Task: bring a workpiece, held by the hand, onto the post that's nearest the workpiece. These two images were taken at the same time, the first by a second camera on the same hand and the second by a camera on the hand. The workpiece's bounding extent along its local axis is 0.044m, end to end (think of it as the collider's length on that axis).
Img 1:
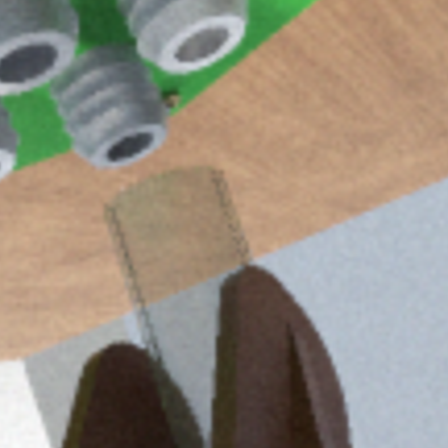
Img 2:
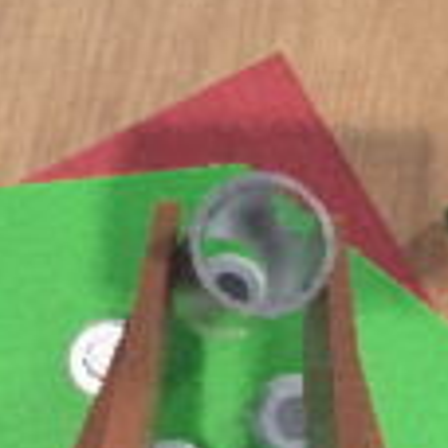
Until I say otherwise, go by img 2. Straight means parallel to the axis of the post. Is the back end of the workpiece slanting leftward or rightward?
It slants rightward.
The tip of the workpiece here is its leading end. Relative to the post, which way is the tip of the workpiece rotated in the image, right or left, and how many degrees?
Left, 6 degrees
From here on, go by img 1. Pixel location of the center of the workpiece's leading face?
(162, 192)
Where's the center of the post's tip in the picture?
(129, 147)
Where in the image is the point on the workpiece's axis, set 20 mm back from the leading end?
(208, 330)
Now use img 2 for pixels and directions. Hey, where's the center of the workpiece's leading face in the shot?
(220, 283)
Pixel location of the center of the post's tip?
(227, 293)
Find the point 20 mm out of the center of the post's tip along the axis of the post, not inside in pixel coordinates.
(230, 278)
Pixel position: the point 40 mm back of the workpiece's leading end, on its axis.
(258, 247)
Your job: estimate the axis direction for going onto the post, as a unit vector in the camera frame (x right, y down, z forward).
[0.00, 0.27, 0.96]
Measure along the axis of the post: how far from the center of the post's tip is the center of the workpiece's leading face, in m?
0.008 m
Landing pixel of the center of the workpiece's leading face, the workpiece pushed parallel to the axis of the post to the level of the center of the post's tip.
(219, 289)
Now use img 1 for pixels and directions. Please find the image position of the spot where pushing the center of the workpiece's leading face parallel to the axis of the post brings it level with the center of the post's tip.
(139, 142)
